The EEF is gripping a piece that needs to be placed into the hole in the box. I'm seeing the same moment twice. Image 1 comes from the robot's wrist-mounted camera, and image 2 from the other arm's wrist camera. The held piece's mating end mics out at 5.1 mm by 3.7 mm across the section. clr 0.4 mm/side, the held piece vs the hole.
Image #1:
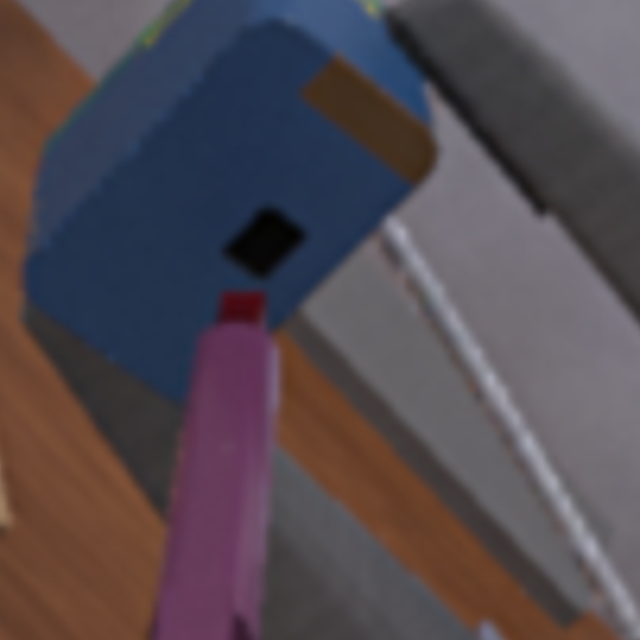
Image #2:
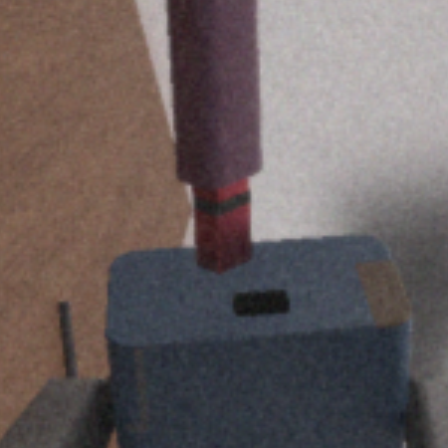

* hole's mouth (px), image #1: [264, 243]
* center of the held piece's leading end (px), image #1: [244, 318]
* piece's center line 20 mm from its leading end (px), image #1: [228, 441]
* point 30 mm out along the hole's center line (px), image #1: [279, 446]
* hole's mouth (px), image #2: [261, 302]
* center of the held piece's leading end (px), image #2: [224, 262]
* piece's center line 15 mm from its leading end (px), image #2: [218, 126]
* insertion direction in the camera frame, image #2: [-0.02, 0.89, 0.45]
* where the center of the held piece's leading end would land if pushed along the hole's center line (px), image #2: [226, 310]
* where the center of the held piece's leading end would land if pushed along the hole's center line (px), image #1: [242, 281]
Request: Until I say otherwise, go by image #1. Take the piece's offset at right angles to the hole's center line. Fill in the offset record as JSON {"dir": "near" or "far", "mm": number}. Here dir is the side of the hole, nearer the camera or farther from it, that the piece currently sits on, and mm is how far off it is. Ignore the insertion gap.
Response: {"dir": "far", "mm": 3.4}
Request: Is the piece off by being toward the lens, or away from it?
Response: Away from the lens, 3.4 mm.
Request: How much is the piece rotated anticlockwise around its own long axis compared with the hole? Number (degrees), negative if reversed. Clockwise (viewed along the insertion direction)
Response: +42
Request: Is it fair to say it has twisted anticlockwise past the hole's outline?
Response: Yes
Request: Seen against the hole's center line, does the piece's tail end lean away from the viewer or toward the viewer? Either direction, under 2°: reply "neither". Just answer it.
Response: toward
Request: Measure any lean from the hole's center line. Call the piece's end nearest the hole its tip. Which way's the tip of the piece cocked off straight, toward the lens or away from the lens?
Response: Away
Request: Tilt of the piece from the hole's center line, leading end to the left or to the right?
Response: right
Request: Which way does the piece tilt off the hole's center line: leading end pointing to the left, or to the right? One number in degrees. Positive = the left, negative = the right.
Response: -4
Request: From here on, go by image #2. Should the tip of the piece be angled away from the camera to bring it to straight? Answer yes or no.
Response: yes
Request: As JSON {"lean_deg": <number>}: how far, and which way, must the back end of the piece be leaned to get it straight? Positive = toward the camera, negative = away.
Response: {"lean_deg": 6}
